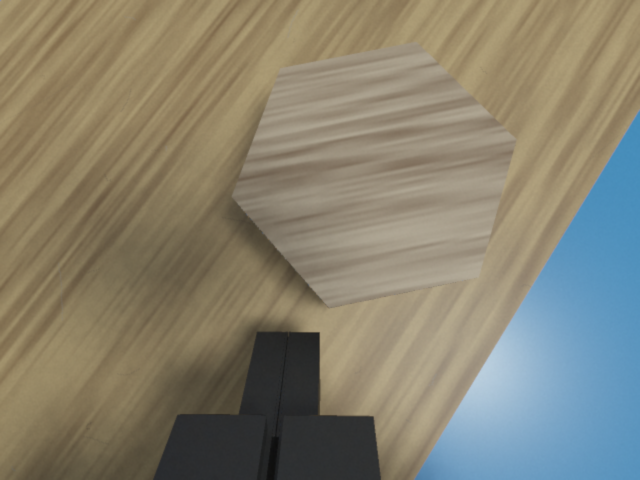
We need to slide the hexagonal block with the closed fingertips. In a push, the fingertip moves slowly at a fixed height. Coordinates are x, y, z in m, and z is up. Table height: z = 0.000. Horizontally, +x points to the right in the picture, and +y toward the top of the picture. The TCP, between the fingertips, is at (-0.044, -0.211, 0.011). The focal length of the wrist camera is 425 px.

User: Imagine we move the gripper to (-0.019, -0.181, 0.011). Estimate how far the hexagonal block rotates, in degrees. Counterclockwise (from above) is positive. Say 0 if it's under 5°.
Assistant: 18
